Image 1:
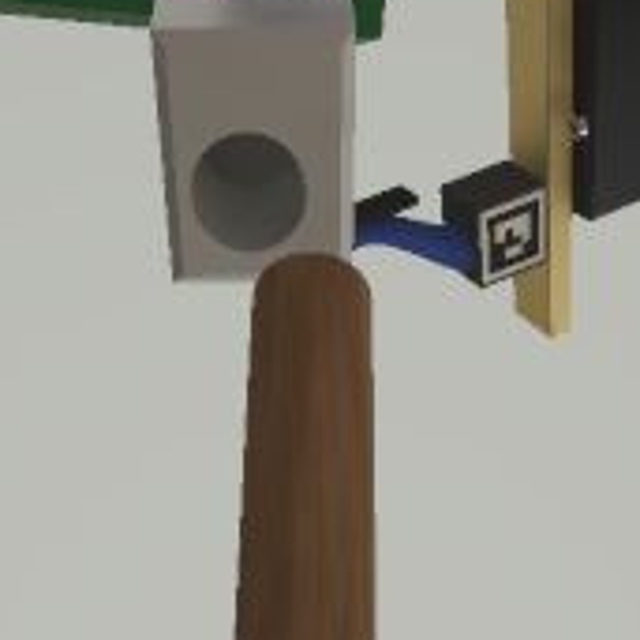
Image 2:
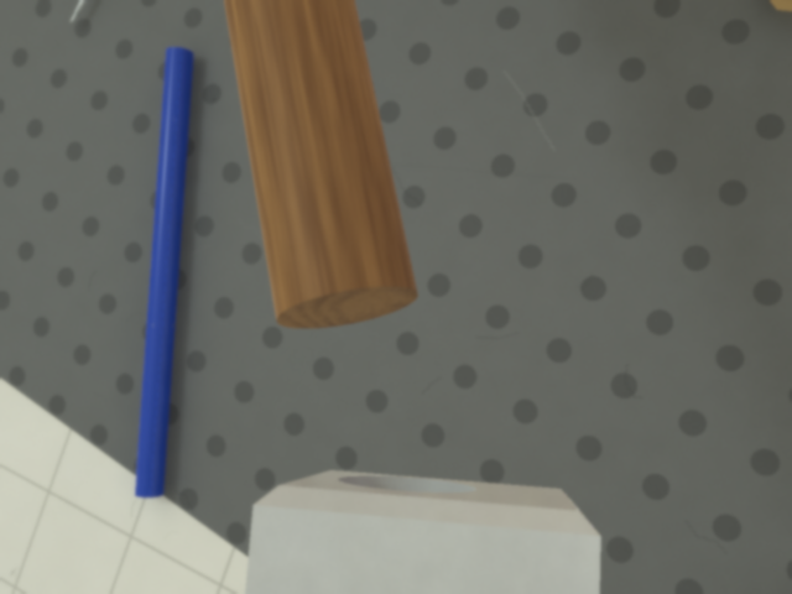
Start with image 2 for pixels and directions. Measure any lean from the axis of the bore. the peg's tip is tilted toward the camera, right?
yes
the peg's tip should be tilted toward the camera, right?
no
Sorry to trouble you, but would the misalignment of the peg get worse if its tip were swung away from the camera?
No
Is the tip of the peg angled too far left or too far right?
Too far right
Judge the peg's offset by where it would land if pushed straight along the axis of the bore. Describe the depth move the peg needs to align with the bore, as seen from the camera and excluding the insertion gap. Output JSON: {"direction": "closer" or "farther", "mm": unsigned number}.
{"direction": "farther", "mm": 8}
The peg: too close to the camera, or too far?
Too close
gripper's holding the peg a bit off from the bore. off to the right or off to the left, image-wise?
to the left
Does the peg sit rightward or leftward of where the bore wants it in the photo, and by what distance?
Leftward, 10 mm
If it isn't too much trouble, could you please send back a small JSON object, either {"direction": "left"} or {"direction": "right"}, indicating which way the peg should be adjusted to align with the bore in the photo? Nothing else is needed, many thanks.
{"direction": "right"}
